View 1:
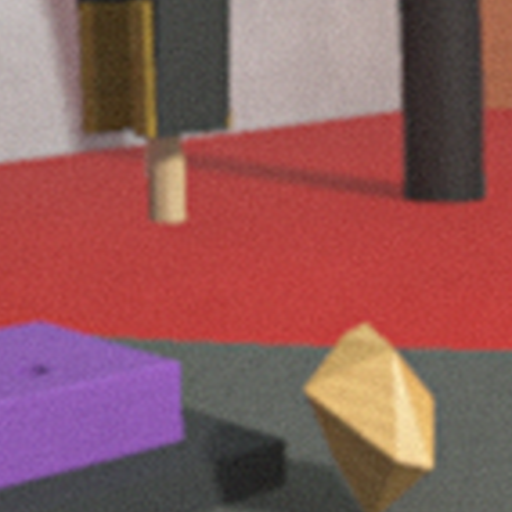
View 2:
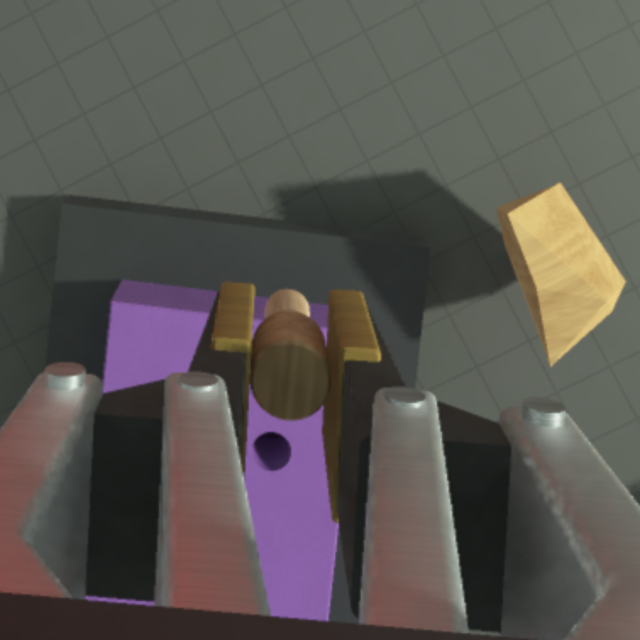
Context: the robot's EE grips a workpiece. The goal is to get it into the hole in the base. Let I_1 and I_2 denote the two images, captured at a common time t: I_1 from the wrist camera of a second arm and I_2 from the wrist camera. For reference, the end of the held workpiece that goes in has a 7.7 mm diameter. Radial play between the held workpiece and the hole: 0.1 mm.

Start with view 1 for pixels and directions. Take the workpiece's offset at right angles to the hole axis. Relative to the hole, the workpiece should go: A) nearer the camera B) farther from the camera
A
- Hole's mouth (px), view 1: [29, 370]
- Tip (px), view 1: [166, 219]
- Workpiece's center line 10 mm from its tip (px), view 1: [165, 172]
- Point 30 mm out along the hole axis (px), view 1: [22, 221]
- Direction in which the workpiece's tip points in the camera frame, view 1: [0.03, 1.00, 0.05]
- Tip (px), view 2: [287, 310]
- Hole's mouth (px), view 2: [271, 451]
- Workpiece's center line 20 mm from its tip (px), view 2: [289, 350]
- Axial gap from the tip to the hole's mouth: 26.0 mm
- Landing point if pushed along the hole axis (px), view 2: [285, 271]
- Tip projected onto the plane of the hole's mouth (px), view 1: [170, 339]
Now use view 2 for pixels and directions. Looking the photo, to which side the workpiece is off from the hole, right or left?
Right
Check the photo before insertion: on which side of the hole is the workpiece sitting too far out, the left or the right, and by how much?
The right, 3.4 mm
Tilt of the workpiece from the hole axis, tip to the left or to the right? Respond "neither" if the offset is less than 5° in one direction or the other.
neither
